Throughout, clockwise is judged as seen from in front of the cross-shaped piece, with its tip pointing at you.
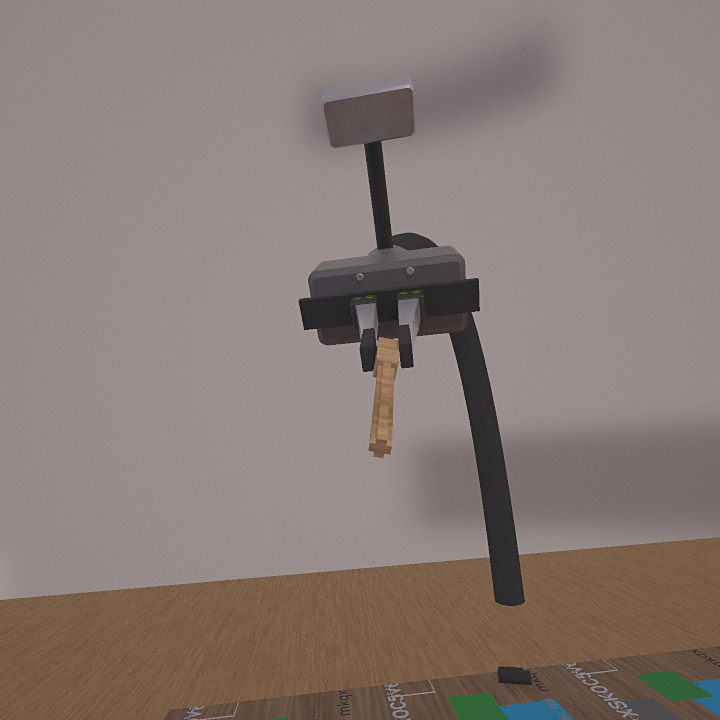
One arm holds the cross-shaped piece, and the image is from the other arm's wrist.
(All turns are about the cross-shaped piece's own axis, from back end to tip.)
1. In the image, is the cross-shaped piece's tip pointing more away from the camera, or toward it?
toward

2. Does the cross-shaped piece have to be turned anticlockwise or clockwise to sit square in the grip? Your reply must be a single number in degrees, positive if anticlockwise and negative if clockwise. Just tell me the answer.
17

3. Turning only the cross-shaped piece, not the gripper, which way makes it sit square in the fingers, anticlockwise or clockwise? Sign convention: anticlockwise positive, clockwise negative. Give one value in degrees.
17
